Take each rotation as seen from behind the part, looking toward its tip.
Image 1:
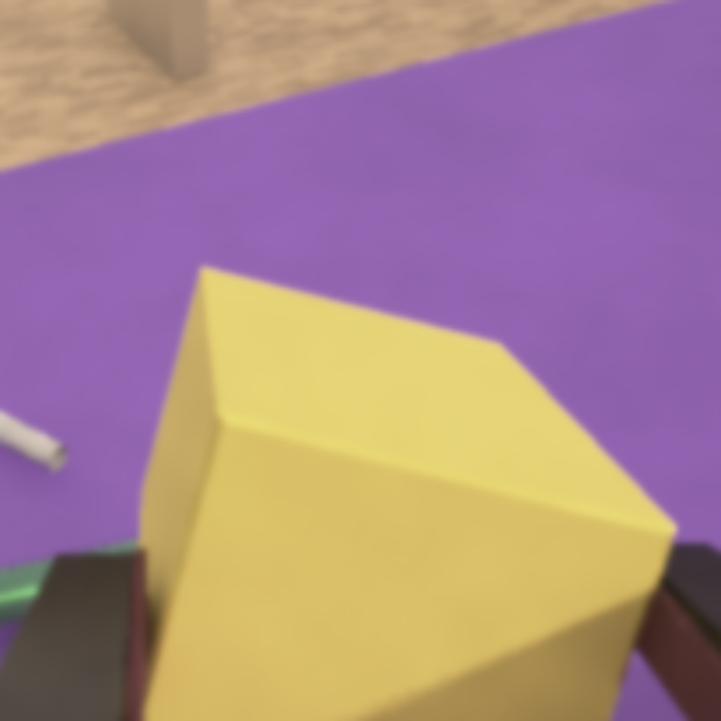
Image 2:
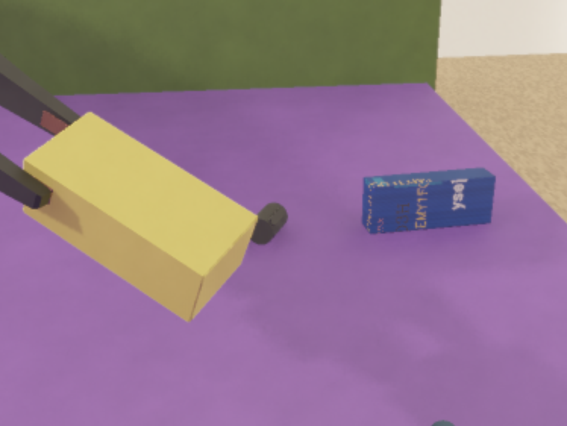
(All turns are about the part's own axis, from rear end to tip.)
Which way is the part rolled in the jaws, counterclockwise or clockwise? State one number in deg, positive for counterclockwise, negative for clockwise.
-16
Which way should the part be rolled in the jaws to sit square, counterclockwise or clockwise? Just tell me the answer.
Counterclockwise
